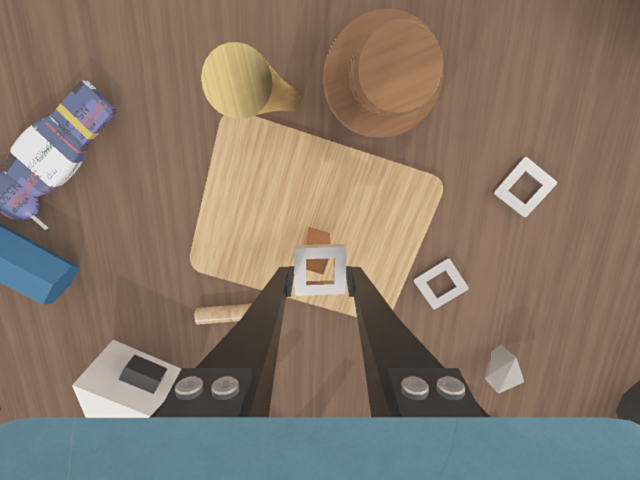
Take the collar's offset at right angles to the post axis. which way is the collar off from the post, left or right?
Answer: right
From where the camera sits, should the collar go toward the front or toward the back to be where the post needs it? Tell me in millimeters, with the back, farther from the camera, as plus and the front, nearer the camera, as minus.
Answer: -1.8 mm
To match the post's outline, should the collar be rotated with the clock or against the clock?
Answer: with
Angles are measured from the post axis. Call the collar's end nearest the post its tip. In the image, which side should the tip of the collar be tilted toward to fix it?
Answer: Right
